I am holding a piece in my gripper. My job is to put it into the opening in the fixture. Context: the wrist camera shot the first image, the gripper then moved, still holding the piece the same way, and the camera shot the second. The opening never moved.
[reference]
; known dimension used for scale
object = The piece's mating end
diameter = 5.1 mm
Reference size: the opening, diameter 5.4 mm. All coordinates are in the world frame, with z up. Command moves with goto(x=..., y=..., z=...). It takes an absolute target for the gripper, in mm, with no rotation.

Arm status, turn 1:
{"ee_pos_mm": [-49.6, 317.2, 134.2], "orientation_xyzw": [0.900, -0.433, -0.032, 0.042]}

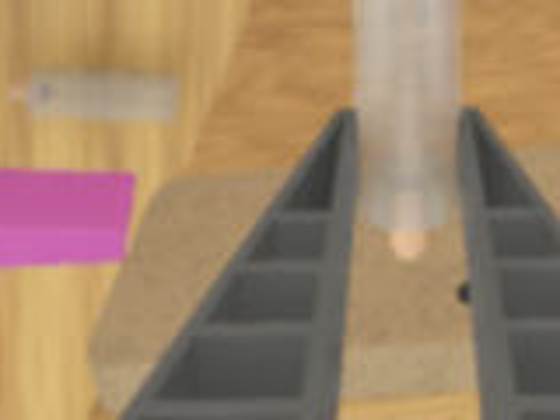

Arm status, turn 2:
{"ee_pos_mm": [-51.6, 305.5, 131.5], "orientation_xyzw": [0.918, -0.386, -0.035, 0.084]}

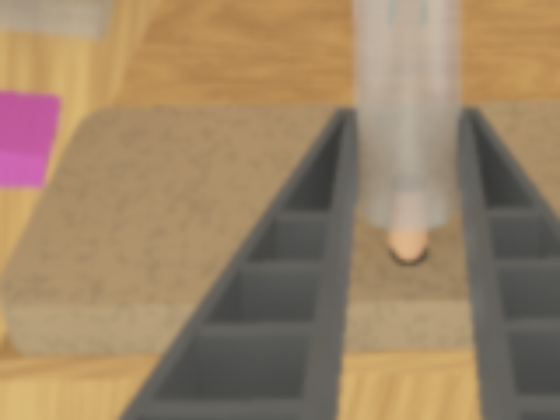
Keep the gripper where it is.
goto(x=-51.6, y=305.5, z=131.5)

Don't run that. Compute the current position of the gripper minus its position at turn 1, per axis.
[-2.0, -11.7, -2.7]
